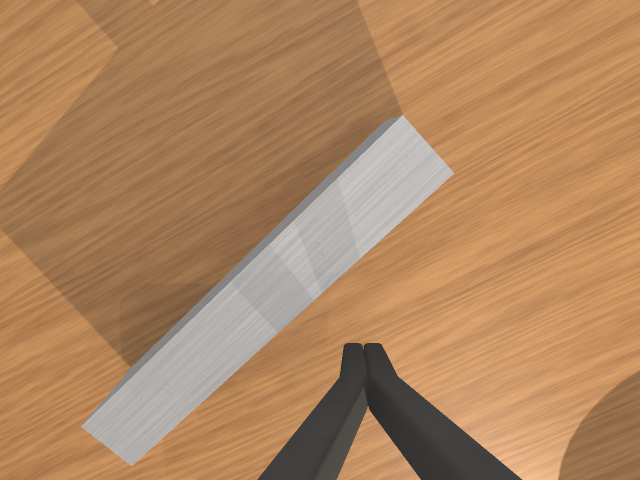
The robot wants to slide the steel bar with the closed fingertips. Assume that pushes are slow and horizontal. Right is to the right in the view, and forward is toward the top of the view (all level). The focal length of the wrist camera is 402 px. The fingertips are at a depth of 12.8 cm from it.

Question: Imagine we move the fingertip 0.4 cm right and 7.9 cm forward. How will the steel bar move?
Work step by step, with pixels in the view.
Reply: The push goes from (362, 360) to (383, 100).
In the view, it goes mostly up.
The center of mass is at (260, 289).
The push's line passes right of the center of mass.
Pushing up, right of the center of mass, turns it counterclockwise.
Answer: It slides, and turns counterclockwise by about 20° (seen from above).

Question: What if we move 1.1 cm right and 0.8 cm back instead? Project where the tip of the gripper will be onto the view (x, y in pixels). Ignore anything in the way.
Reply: (397, 381)

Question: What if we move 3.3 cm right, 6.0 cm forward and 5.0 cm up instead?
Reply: (601, 193)
